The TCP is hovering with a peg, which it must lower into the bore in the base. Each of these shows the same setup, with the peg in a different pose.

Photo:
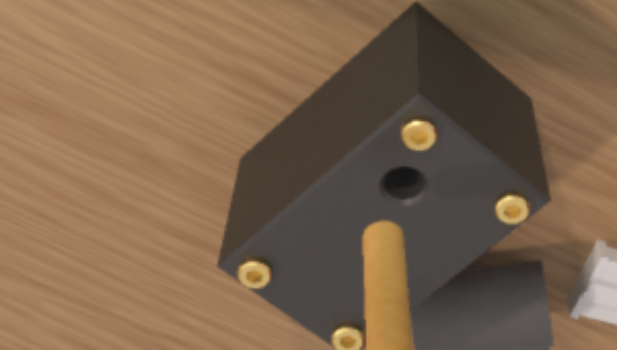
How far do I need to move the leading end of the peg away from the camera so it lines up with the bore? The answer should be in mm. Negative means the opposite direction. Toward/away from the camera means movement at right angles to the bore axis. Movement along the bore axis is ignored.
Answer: -0.3

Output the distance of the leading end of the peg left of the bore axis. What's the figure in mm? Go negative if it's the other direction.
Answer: 3.8

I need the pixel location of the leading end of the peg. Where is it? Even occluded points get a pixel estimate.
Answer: [383, 233]

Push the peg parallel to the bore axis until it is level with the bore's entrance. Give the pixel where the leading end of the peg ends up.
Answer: [383, 187]

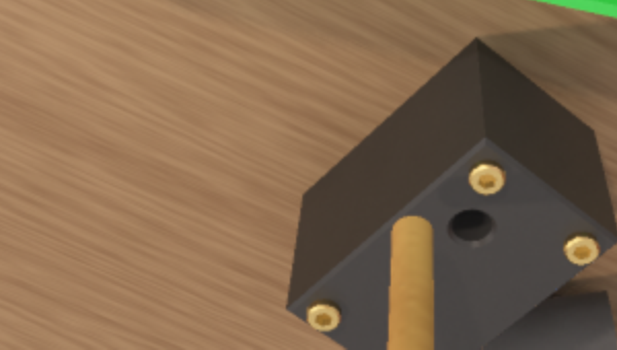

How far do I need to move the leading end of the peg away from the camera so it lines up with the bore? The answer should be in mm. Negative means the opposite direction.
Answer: 7.9

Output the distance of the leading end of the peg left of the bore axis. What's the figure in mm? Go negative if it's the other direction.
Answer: 10.9

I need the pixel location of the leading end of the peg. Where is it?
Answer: [412, 227]

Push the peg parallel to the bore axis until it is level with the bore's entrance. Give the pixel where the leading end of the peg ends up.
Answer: [412, 196]

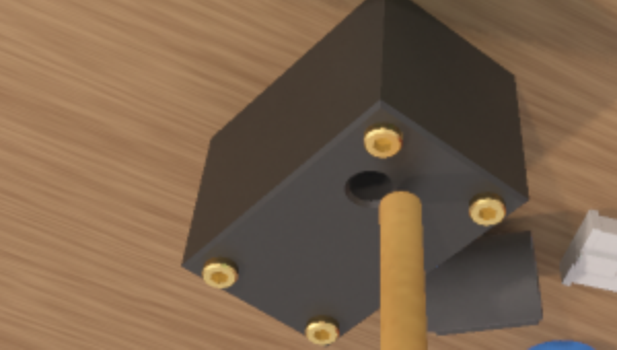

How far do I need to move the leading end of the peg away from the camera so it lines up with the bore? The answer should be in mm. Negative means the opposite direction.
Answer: -0.1

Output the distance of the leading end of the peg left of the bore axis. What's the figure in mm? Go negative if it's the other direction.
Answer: -5.3

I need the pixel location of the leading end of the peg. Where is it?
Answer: [400, 201]

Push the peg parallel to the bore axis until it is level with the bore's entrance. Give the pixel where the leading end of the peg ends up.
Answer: [400, 190]

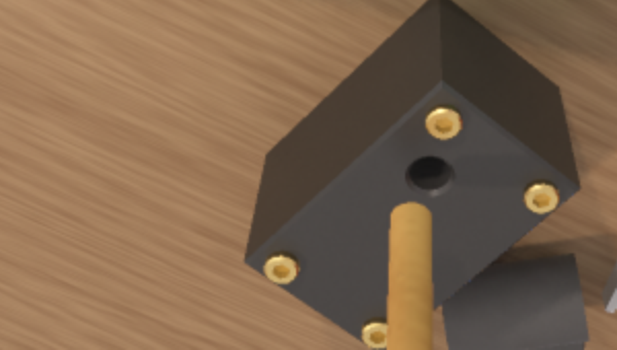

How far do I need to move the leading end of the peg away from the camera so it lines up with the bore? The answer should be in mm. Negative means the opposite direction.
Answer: 0.2

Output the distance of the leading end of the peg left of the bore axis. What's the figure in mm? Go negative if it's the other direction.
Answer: 3.5

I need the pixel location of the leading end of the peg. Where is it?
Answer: [411, 213]

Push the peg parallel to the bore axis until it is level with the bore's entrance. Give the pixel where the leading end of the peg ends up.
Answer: [411, 175]

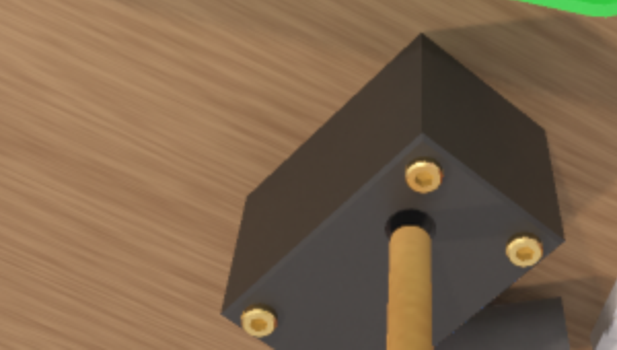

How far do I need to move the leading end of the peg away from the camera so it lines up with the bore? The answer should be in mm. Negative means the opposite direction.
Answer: 0.0

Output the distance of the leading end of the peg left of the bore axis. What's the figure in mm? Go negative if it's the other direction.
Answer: 0.0

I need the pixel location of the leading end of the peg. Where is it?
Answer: [410, 238]

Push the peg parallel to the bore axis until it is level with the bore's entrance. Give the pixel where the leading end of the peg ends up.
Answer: [410, 229]
